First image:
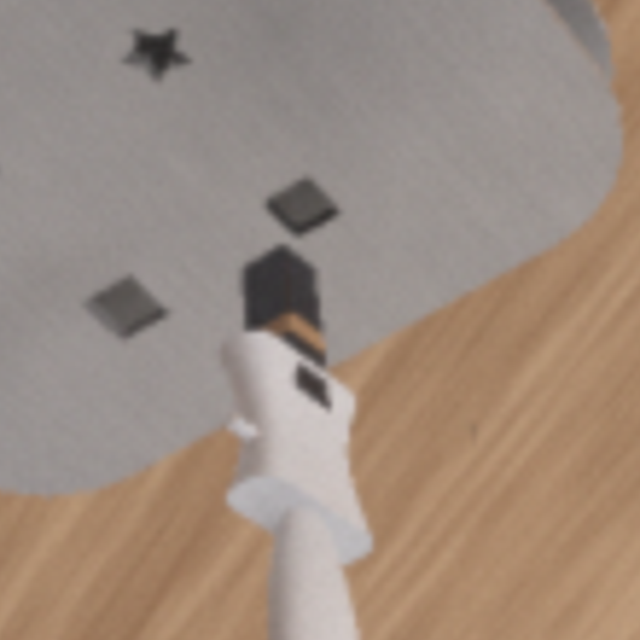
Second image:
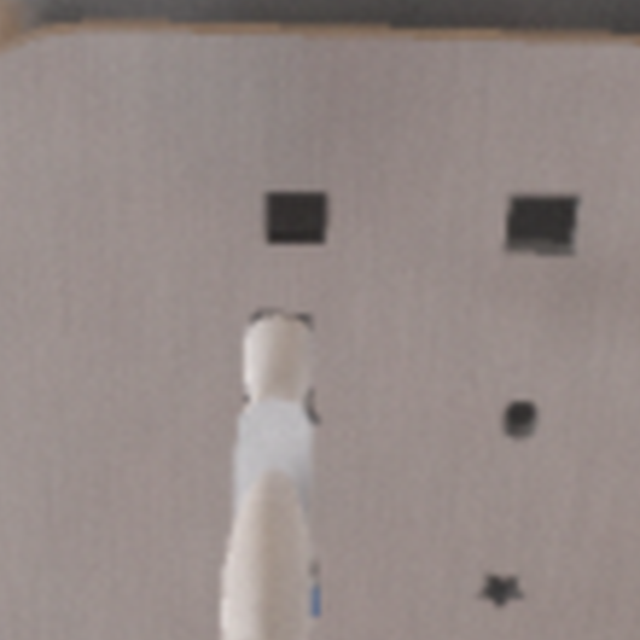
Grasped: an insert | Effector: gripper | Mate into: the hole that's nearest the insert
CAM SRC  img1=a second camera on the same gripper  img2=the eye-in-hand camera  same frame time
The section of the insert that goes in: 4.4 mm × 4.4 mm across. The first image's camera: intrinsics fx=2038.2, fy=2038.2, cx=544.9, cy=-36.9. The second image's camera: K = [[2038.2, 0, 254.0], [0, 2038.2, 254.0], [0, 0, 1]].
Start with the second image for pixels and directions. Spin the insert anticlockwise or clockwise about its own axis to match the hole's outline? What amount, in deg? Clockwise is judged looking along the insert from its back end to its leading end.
Can't tell exactly from this view: somewhere between 24° clockwise and 5° anticlockwise. I'd look again from closer, or from another side.

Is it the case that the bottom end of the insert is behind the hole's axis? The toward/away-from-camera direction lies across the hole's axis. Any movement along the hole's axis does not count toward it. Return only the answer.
yes

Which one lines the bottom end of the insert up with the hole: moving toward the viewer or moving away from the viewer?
toward

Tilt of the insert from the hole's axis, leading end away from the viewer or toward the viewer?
away

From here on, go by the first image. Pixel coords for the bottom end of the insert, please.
(278, 267)

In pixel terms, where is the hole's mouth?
(302, 207)

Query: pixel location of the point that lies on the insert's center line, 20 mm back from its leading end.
(298, 485)

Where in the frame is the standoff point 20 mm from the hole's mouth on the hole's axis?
(288, 376)

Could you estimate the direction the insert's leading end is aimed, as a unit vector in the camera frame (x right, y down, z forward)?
[-0.17, -0.66, 0.73]

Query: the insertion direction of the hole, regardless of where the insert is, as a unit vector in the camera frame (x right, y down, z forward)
[-0.05, -0.53, 0.85]

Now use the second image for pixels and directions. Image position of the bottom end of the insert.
(281, 338)

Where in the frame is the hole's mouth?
(295, 218)

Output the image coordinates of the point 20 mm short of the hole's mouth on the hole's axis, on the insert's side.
(291, 381)

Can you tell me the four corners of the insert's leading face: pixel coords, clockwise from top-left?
(251, 310), (312, 312), (311, 366), (251, 365)

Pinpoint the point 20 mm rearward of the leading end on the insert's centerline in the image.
(274, 472)

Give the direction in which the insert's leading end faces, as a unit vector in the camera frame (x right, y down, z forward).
[0.03, -0.39, 0.92]

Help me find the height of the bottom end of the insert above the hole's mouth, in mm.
11

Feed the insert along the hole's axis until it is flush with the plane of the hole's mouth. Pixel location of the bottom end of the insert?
(284, 251)

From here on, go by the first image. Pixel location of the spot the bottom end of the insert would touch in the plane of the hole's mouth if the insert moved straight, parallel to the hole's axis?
(286, 179)

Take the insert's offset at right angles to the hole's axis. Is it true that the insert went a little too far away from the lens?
No

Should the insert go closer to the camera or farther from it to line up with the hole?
Farther
